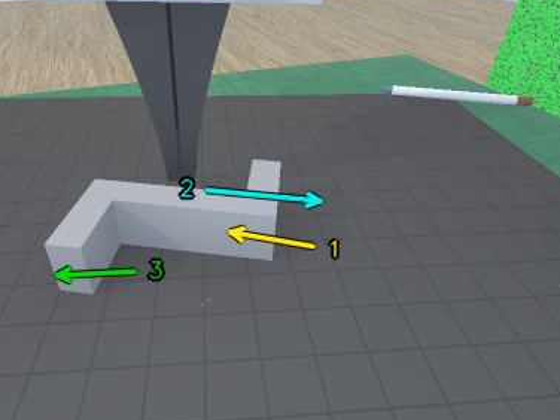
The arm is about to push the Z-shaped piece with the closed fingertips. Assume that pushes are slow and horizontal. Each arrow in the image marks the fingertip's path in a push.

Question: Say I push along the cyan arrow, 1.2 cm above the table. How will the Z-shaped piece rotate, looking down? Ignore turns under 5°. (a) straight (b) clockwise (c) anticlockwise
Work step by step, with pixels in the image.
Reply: The push goes from (207, 190) to (319, 200).
In the image, it goes mostly right.
The center of mass is at (182, 219).
The push's line passes above the center of mass.
Pushing right, above the center of mass, turns it clockwise.
Answer: b
